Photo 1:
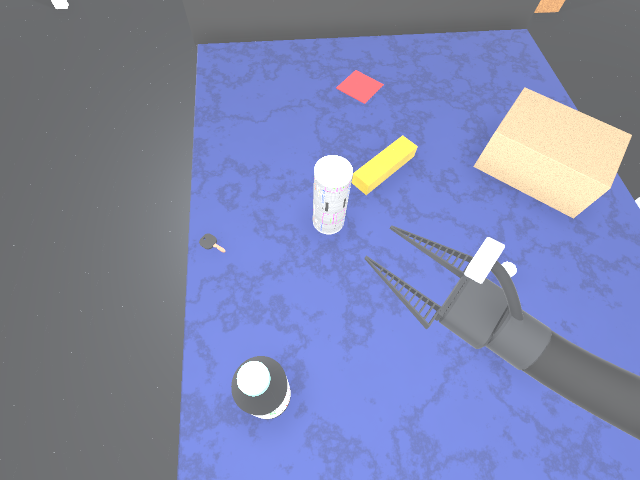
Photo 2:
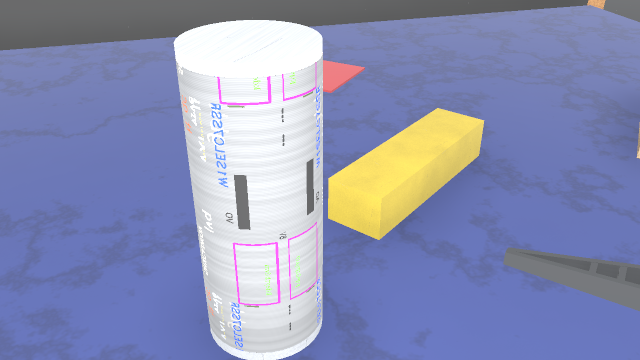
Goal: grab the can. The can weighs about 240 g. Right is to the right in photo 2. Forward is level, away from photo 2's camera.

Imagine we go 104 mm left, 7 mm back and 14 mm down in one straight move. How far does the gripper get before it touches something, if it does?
All the way
